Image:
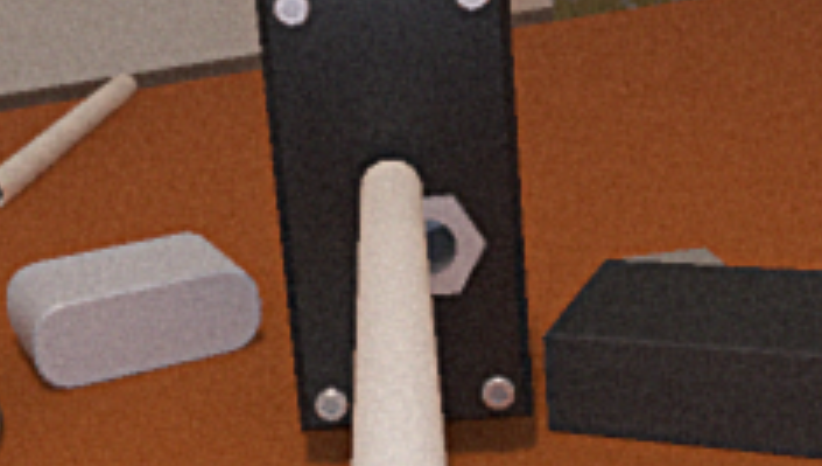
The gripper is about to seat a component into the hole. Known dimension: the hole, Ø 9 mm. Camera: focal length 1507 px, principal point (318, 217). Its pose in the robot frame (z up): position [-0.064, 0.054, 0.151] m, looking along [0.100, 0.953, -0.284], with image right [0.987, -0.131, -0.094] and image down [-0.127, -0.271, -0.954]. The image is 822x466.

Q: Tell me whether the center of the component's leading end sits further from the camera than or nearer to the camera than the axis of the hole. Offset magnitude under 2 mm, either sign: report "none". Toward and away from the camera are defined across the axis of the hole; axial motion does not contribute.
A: nearer
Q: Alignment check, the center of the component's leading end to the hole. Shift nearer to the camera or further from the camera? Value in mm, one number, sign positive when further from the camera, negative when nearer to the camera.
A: +11
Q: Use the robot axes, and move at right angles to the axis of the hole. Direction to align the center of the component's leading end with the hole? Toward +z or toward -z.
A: -z
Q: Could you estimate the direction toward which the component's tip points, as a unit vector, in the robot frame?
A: [0.17, 0.98, 0.04]
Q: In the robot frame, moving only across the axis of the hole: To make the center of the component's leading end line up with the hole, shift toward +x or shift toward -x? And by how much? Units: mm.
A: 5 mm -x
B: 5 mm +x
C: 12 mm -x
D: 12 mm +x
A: B
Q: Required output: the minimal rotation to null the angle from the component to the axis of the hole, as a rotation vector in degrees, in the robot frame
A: [-2, 0, 0]
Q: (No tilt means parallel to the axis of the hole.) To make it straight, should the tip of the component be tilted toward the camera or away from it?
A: The tip should be tilted 2.2° away from the camera.
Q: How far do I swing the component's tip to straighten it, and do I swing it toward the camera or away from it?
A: 2.2°, away from the camera
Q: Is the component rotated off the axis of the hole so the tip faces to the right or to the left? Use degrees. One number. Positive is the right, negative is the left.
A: -0.1
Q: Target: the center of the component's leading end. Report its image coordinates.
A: (391, 189)
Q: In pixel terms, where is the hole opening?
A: (427, 247)
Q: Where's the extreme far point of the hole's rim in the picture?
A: (428, 275)
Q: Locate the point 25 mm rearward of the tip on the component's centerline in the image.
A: (392, 248)
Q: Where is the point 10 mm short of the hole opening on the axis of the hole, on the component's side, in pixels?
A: (429, 269)
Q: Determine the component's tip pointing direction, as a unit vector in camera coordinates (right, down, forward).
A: [0.04, -0.33, 0.94]
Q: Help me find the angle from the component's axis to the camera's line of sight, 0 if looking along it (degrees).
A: 18.0
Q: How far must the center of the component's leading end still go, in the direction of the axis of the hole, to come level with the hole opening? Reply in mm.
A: 5 mm
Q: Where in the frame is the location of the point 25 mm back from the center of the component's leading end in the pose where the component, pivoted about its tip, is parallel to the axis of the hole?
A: (392, 241)
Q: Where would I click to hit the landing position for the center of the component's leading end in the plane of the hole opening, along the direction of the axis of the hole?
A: (390, 180)
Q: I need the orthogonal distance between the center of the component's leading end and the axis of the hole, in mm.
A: 12
